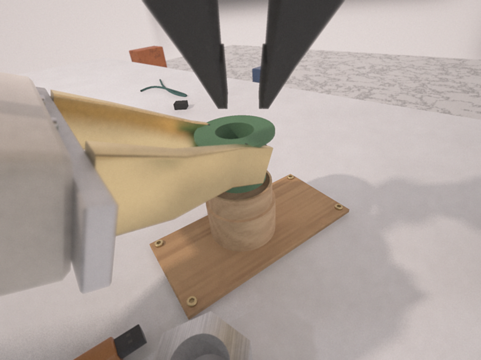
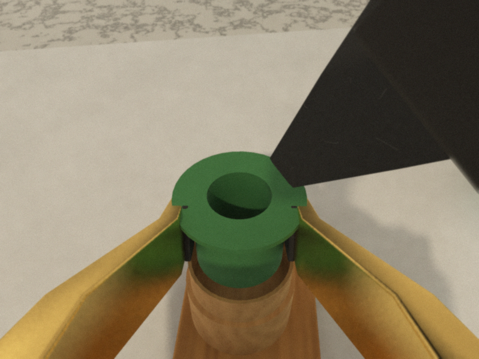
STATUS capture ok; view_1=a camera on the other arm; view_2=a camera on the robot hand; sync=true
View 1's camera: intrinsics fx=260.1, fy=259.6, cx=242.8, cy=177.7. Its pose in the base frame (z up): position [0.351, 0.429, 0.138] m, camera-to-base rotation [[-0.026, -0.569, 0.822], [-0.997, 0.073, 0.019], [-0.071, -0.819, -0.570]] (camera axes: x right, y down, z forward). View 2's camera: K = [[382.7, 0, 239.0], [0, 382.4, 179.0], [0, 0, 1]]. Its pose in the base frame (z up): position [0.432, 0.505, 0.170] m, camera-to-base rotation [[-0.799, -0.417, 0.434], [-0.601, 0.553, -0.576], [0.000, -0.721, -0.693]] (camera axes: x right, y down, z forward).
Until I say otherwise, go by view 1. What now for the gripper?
It's lined up and straight, so slide it straight in.
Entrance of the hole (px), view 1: (238, 180)
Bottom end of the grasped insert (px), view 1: (239, 176)
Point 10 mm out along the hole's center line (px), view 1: (237, 166)
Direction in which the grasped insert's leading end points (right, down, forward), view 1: [0.07, 0.82, 0.57]
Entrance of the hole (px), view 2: (240, 254)
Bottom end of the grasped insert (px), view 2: (239, 249)
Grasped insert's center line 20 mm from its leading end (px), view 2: (239, 216)
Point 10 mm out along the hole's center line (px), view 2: (240, 239)
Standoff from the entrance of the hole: 2 mm
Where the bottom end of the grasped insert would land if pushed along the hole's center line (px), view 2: (239, 252)
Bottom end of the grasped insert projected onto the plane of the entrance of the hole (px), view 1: (239, 179)

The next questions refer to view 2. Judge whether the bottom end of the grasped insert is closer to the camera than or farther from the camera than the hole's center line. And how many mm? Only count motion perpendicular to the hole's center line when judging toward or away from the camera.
1 mm farther
